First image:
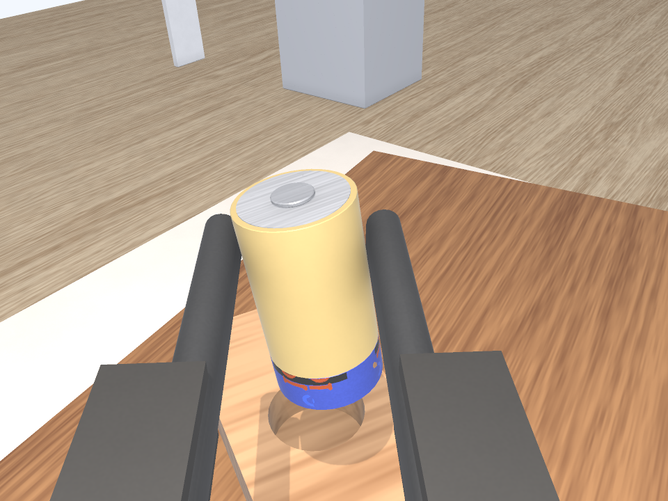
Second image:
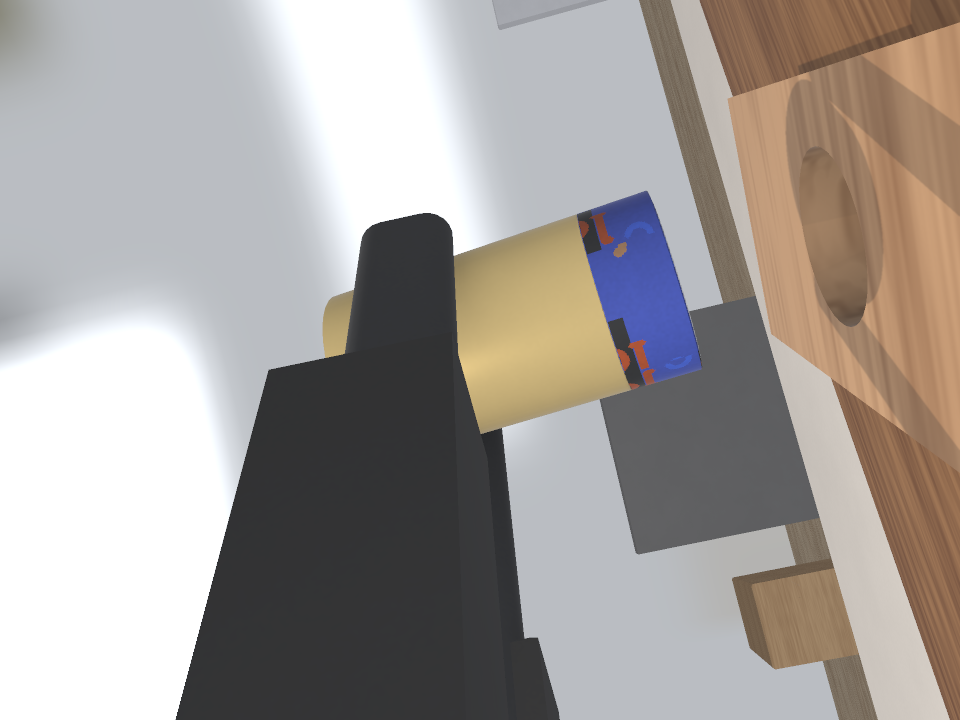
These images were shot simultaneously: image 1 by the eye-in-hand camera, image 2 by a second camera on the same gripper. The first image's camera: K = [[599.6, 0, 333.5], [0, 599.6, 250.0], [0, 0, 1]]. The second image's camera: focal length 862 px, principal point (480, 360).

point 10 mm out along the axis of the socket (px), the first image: (314, 390)

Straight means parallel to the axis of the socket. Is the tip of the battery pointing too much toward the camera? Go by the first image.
Yes

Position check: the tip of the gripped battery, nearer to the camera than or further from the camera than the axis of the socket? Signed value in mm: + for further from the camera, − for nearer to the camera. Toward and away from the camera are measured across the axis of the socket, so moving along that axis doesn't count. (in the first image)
-11.1

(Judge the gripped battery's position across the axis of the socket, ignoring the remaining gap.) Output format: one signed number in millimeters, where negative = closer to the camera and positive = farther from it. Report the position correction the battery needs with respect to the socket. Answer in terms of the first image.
11.1
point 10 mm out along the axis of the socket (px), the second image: (776, 250)
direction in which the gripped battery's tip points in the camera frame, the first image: [0.15, 0.83, 0.54]
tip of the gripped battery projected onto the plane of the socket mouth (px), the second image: (853, 237)
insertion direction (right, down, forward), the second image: [0.97, -0.23, -0.12]
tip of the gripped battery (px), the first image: (329, 369)
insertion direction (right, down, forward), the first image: [0.04, 0.83, 0.56]
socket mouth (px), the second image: (830, 237)
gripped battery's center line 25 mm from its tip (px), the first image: (316, 306)
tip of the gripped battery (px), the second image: (675, 279)

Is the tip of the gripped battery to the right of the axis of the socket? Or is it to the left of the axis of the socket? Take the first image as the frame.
right

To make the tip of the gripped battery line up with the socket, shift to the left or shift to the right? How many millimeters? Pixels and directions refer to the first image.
5.5 mm left
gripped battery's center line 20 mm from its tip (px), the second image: (567, 313)
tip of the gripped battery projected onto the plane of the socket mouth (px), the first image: (334, 434)
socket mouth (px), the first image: (316, 410)
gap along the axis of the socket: 30.9 mm
